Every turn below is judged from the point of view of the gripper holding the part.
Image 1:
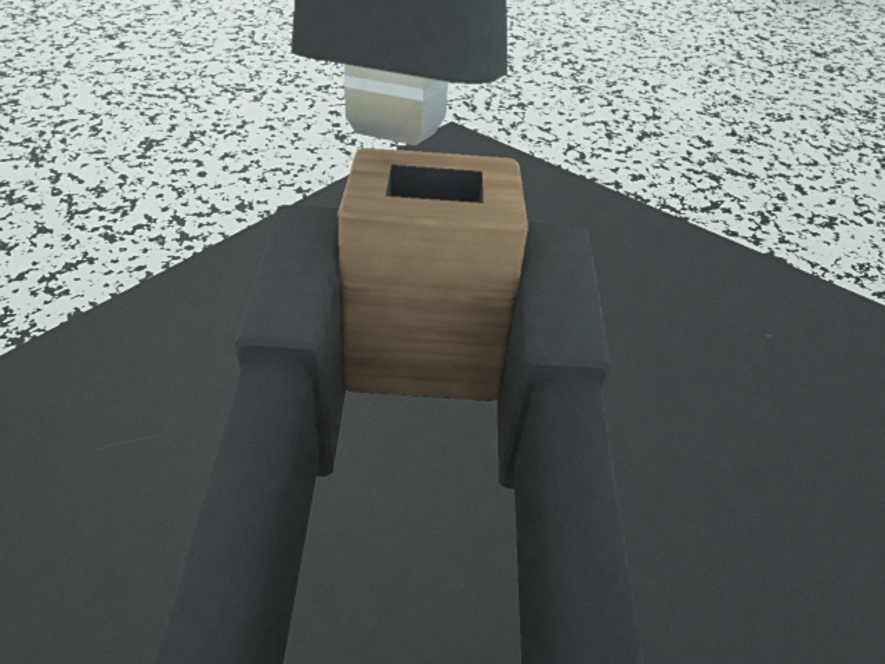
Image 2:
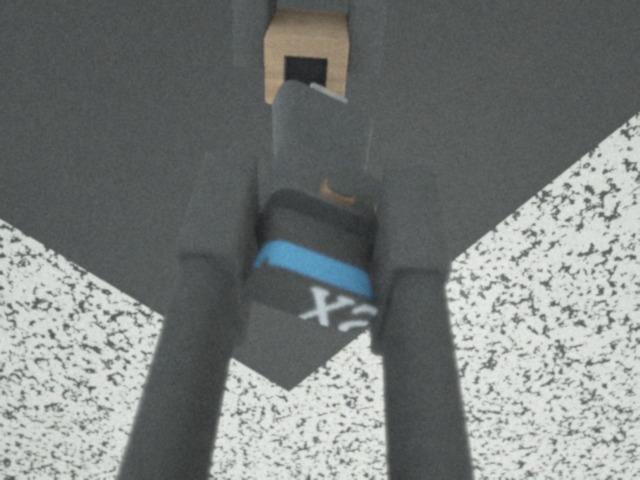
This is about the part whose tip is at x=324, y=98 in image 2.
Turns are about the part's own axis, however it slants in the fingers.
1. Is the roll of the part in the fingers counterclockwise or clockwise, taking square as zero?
clockwise
